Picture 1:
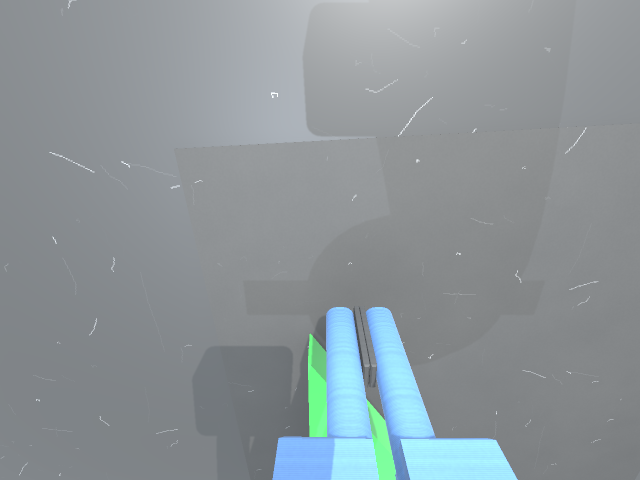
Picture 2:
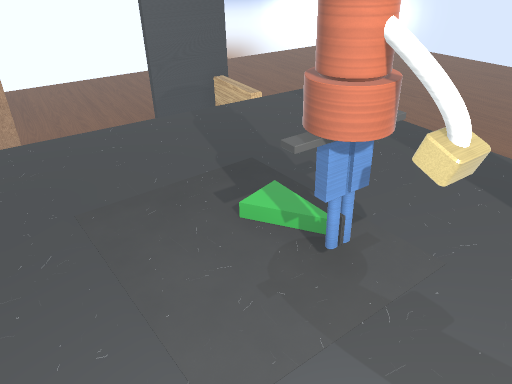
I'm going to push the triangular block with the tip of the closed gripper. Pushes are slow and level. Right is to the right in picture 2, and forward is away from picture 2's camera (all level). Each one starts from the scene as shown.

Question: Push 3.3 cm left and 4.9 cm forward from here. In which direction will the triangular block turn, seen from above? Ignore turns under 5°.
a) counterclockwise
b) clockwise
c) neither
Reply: a

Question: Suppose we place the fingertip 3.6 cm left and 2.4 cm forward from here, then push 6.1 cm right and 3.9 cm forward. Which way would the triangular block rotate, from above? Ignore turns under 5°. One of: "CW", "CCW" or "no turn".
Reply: CCW

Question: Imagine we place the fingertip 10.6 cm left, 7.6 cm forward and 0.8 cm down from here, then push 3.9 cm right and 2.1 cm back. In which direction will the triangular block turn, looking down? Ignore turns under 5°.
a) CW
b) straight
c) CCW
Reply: c
